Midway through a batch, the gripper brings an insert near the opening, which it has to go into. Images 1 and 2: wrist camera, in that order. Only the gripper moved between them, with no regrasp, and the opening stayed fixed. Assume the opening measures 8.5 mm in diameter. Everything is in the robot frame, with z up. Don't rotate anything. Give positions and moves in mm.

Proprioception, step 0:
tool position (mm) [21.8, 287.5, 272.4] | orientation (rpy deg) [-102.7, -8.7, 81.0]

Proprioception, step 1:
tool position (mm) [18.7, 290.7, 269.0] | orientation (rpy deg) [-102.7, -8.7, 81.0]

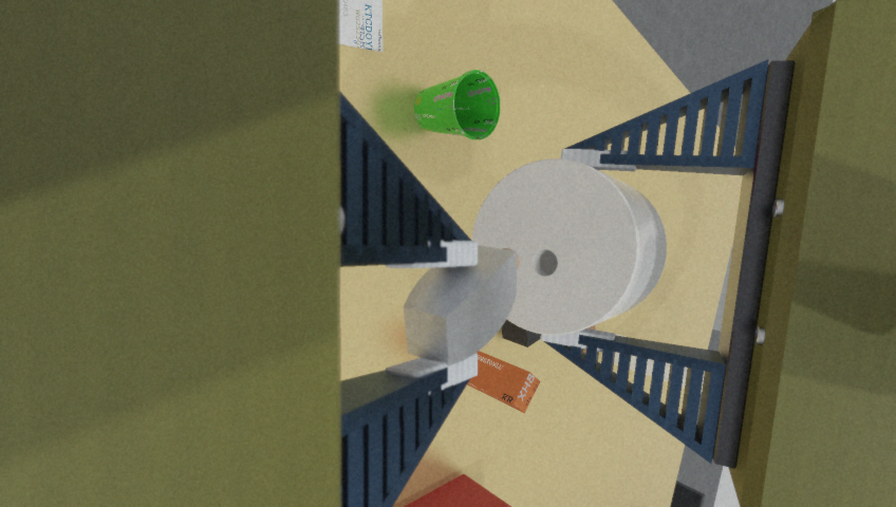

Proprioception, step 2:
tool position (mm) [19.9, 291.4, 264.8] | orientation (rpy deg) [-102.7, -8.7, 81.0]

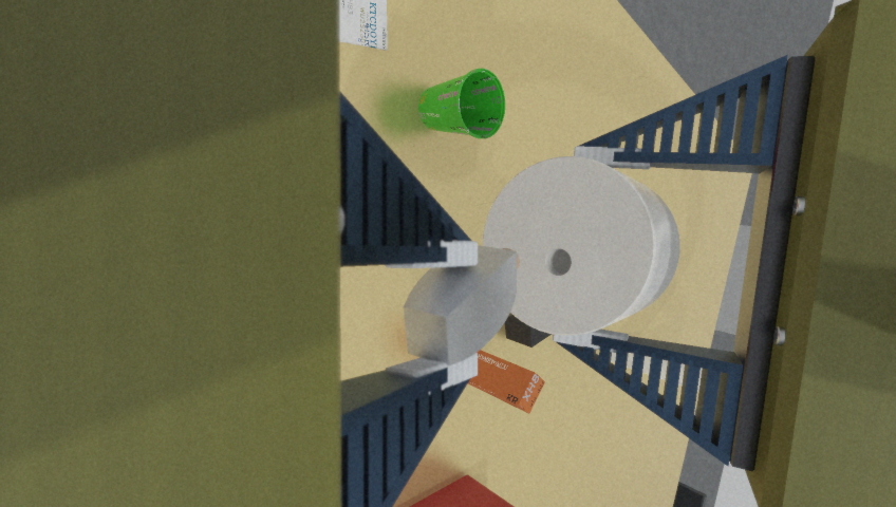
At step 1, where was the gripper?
[18.7, 290.7, 269.0]
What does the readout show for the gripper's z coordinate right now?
264.8 mm
